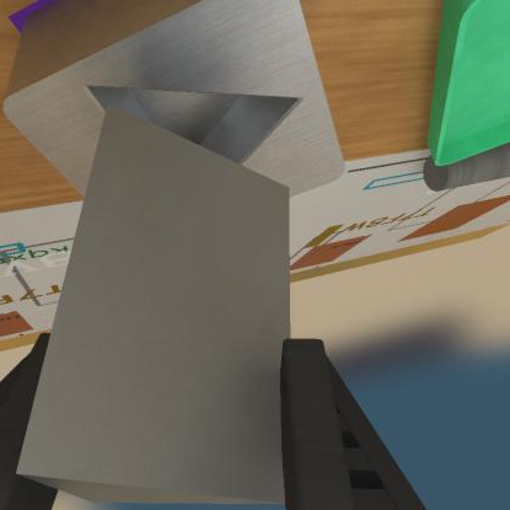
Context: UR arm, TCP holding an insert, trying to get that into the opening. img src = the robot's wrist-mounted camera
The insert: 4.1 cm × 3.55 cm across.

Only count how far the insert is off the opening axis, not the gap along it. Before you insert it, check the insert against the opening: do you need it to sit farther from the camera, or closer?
Farther

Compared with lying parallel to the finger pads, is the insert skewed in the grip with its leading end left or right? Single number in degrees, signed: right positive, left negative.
1

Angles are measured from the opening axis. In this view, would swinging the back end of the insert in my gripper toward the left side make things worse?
Yes

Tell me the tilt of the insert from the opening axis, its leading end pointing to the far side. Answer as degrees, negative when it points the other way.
-7

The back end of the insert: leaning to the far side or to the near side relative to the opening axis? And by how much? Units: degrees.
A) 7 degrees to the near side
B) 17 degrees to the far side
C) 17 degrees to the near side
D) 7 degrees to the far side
D

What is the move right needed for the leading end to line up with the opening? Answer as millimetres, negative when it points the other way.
3.7

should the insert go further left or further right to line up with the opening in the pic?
further right

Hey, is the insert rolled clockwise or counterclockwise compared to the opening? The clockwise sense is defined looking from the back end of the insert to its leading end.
clockwise

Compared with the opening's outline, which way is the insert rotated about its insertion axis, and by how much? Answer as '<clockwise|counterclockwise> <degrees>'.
clockwise 24

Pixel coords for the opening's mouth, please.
(193, 144)

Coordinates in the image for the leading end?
(180, 181)

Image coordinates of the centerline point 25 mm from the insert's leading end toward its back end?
(167, 281)

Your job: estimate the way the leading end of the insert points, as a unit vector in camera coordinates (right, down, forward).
[0.05, -0.87, 0.48]

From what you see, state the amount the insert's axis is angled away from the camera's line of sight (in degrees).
50

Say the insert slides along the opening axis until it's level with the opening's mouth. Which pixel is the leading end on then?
(176, 129)
